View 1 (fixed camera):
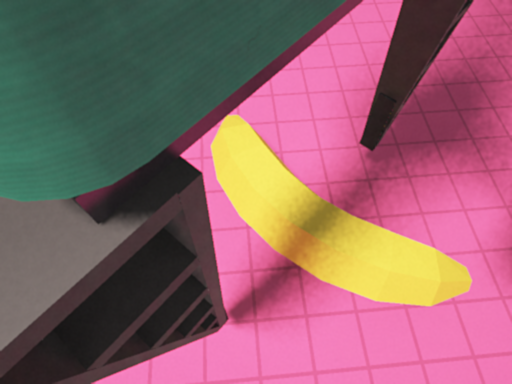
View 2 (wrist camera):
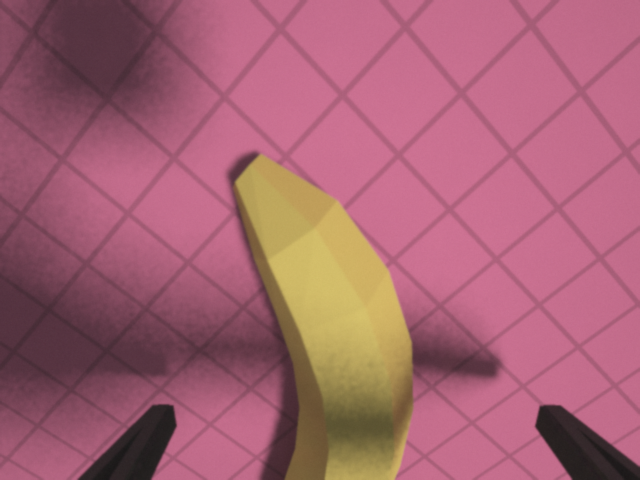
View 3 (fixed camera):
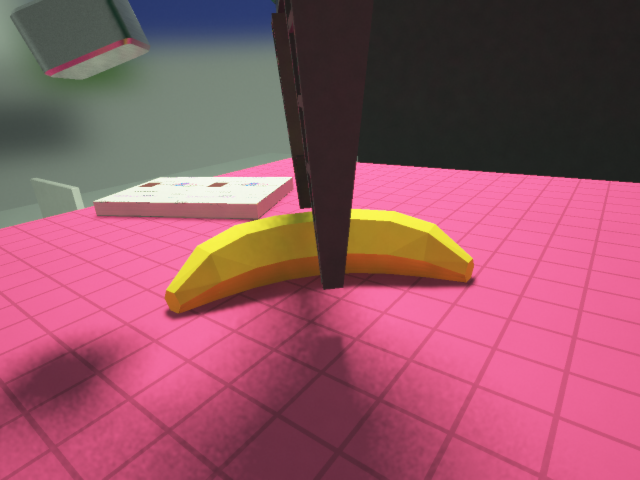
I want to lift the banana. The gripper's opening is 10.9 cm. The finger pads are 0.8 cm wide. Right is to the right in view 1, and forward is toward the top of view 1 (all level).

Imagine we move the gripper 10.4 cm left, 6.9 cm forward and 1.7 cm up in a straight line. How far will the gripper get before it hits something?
All the way
